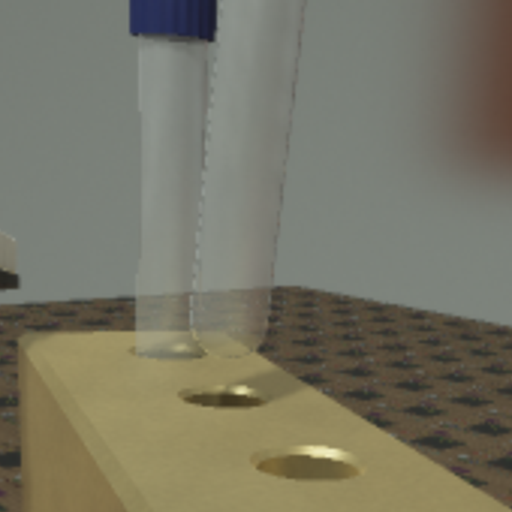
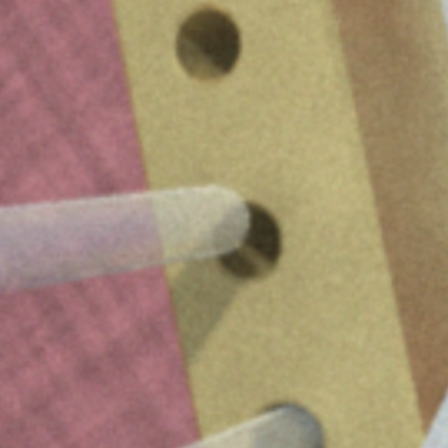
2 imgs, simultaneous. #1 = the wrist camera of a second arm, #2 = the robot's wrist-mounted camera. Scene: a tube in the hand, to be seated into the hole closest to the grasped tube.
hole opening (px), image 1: [225, 396]
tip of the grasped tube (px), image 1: [224, 357]
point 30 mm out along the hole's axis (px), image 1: [233, 136]
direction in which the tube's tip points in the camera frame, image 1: [-0.14, 0.95, 0.27]
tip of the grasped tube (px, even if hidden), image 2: [231, 217]
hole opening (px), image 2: [245, 242]
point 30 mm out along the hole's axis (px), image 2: [141, 258]
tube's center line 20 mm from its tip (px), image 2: [151, 229]
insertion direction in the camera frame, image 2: [0.33, 0.02, 0.94]
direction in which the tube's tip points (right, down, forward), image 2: [0.40, 0.00, 0.92]
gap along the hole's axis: 5 mm
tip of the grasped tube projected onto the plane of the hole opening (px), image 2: [248, 215]
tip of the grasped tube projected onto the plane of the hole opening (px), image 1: [223, 403]
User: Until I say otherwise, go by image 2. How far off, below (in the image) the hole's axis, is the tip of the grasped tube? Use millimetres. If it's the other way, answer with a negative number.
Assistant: -4
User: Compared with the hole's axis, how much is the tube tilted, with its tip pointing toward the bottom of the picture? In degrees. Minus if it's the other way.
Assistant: -1
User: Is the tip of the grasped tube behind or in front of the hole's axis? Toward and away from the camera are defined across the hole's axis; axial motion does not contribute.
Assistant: in front
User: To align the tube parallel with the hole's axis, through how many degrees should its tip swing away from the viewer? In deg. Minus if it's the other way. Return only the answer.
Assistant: 5
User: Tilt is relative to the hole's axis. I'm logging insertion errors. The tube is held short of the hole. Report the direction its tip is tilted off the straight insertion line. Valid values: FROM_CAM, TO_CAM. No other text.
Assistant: TO_CAM
